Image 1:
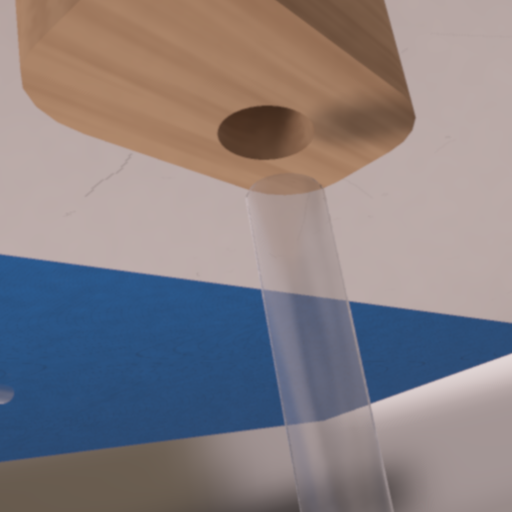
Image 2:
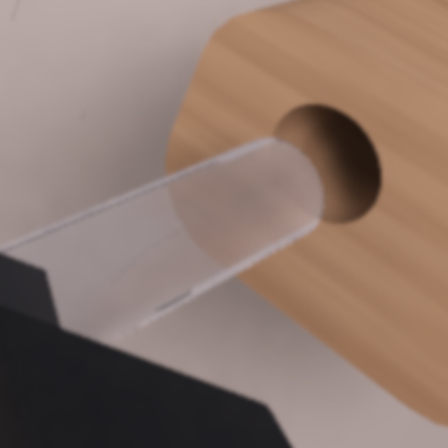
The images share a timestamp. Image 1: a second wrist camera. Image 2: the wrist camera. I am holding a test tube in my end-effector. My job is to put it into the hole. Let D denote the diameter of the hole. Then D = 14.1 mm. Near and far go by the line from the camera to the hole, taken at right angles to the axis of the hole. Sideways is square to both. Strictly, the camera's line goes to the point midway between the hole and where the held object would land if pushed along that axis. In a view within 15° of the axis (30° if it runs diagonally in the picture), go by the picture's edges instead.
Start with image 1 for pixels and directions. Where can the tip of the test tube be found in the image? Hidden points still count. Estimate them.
(285,191)
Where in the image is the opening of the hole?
(267,134)
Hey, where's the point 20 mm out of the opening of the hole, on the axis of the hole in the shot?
(290,252)
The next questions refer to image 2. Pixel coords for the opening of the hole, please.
(324,163)
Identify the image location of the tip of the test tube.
(281,186)
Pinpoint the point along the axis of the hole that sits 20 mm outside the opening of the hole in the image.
(247,200)
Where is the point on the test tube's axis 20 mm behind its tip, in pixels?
(195,227)
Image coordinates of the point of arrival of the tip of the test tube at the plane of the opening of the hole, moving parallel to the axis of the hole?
(319,167)
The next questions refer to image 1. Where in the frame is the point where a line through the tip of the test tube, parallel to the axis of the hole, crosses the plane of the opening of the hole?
(273,132)
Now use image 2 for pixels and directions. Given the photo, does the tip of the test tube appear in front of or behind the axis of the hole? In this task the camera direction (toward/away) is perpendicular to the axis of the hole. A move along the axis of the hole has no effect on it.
behind
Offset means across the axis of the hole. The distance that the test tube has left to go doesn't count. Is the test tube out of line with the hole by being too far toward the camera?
No
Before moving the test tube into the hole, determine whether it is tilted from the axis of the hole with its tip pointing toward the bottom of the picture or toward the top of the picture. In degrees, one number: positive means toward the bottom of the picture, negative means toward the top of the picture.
0
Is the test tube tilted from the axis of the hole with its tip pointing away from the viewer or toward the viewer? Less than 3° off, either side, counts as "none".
none
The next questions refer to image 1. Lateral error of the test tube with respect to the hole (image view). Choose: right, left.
Right
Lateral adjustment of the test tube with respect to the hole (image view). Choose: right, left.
Left
